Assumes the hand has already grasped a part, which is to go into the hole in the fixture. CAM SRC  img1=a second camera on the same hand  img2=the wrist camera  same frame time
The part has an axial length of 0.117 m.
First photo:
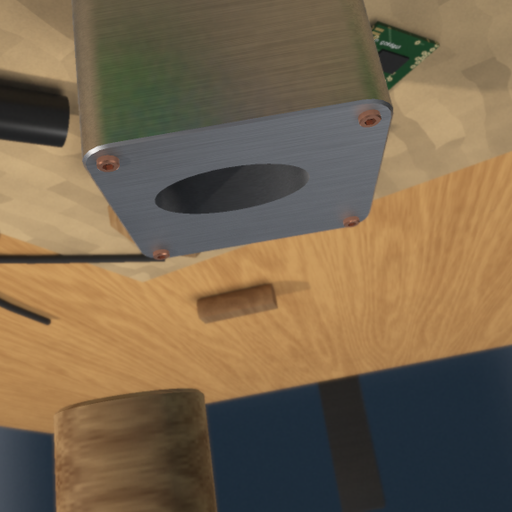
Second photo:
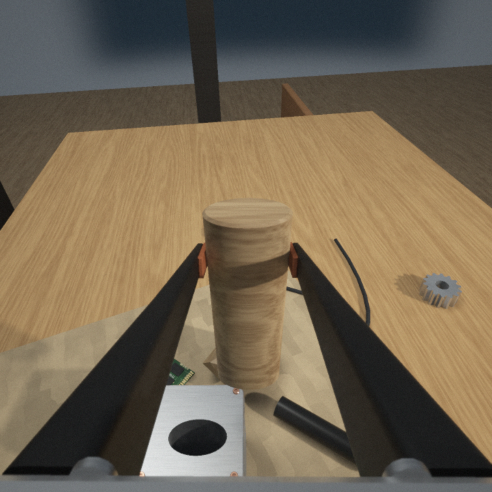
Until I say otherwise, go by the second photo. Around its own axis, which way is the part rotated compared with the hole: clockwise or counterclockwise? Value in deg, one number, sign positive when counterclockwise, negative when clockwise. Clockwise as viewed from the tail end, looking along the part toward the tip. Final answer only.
0
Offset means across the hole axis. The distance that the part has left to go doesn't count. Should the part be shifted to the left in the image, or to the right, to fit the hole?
It should be shifted to the left.
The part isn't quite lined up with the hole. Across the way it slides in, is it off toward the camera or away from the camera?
away
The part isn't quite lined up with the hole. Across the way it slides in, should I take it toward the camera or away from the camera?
toward
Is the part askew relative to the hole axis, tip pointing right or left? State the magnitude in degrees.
Left, 1°
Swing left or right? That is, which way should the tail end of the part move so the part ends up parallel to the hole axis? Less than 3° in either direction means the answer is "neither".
neither
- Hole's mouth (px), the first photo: (232, 190)
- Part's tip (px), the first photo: (129, 400)
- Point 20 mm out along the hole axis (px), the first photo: (244, 267)
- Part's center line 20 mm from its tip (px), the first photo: (135, 487)
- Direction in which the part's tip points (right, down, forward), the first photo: [-0.14, -0.92, 0.36]
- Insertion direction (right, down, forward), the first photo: [-0.16, -0.92, 0.36]
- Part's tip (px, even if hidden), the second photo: (248, 374)
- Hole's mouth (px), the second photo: (197, 436)
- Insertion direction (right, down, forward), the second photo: [0.03, 0.78, 0.62]
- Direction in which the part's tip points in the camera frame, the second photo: [0.02, 0.78, 0.62]
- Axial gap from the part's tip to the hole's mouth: 42.4 mm
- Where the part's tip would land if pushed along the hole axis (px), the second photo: (249, 409)
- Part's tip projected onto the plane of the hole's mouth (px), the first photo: (115, 241)
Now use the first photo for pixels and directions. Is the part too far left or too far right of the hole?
left
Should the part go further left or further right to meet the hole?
right
